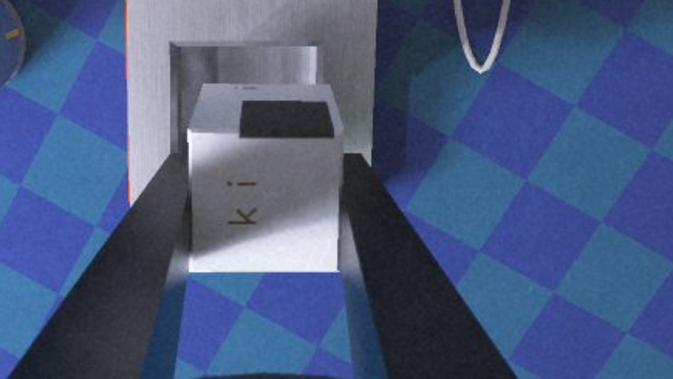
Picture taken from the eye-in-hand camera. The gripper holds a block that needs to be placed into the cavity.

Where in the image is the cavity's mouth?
(246, 115)
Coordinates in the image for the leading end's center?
(266, 143)
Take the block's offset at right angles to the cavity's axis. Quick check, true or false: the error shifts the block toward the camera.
False
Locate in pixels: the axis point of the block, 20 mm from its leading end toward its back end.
(266, 172)
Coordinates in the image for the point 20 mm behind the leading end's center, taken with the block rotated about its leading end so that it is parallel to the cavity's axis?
(269, 170)
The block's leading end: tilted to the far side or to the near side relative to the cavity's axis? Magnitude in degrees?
1 degree to the near side
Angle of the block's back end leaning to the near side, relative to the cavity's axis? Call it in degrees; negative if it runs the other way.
-1
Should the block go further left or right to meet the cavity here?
left
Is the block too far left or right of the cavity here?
right
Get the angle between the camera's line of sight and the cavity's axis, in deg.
18
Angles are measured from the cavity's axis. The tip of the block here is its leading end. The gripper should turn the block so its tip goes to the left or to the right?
So the tip goes to the left.
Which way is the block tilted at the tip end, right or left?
Right
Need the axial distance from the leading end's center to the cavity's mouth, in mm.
15
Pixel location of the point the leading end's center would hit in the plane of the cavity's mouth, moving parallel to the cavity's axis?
(264, 126)
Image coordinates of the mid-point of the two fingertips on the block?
(266, 169)
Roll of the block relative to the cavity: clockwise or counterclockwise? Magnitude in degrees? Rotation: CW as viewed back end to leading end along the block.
0 degrees
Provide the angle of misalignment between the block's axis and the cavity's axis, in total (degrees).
3
